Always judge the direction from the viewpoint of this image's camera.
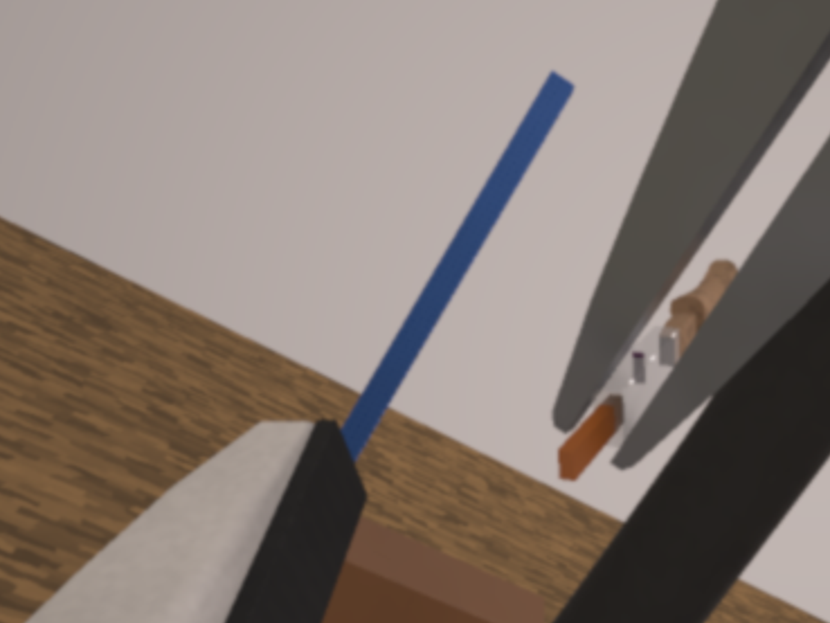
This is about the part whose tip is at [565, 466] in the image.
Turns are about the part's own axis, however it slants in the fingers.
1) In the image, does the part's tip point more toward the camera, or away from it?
Toward

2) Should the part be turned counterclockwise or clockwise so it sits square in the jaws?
Clockwise

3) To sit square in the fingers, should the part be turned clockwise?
Yes
